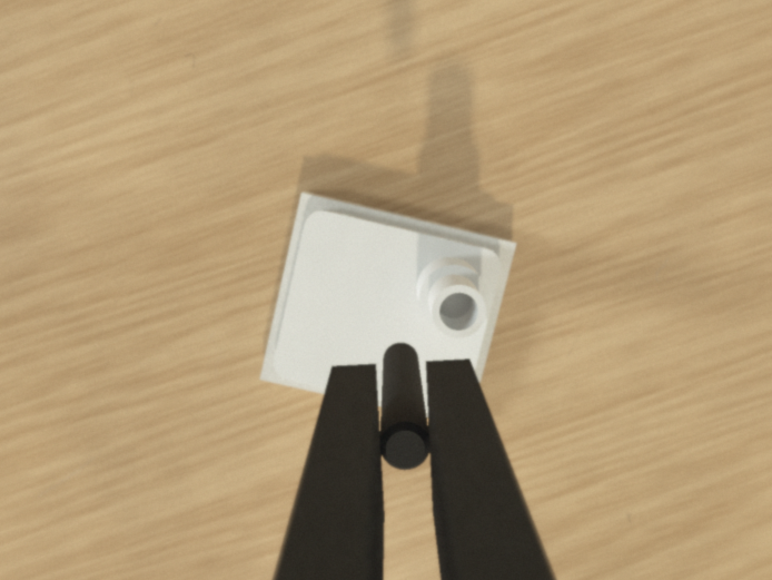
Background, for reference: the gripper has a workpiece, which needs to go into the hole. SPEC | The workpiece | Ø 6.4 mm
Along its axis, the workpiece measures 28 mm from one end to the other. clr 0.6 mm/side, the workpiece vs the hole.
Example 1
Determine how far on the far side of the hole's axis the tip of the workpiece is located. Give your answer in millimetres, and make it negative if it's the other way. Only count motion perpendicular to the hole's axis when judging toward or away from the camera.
+3.7
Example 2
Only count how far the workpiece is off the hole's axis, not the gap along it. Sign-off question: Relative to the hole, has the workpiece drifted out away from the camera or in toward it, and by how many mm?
Out away from the camera, 3.7 mm
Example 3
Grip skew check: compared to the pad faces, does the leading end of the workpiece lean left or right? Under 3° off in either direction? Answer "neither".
neither
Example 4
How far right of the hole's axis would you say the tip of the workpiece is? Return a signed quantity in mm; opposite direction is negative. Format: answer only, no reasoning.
-12.4
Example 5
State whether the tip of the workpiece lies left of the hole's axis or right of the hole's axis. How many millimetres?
Left, 12.4 mm
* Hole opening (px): (458, 311)
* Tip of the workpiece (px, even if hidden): (400, 357)
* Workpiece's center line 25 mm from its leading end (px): (404, 434)
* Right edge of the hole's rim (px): (477, 307)
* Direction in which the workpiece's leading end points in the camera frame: [-0.01, -0.09, 1.00]
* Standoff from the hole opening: 6.8 mm
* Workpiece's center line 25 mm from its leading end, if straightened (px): (404, 434)
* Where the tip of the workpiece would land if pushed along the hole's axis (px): (399, 343)
